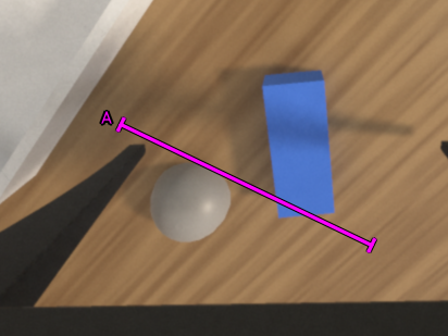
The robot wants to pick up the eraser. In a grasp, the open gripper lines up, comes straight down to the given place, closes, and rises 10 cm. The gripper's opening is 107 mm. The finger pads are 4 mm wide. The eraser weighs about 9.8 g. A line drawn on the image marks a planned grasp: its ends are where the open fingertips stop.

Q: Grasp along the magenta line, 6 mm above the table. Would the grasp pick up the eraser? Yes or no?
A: No
